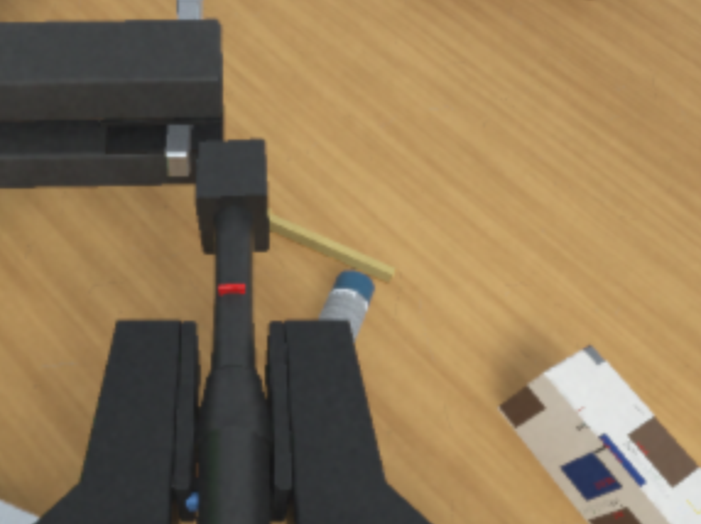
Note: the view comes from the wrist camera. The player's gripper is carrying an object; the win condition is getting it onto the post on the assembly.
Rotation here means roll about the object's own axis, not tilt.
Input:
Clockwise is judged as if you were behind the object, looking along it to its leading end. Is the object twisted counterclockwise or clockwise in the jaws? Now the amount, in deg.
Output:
3.9 deg counterclockwise
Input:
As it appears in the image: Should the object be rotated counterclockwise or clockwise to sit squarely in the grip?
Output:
Clockwise
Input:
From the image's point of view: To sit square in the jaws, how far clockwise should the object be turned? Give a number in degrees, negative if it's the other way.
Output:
3.9
